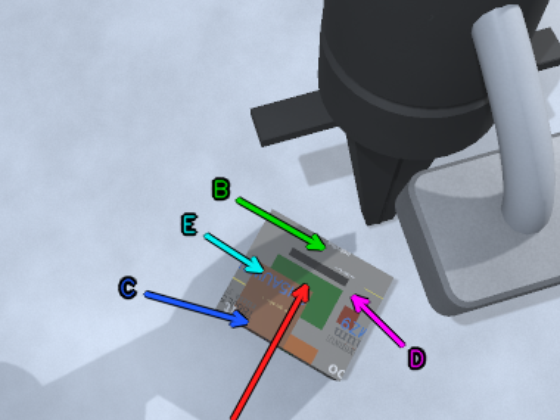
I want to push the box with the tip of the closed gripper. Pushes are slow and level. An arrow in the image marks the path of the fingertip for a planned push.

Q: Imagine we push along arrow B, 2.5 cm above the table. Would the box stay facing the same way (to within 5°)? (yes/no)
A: no
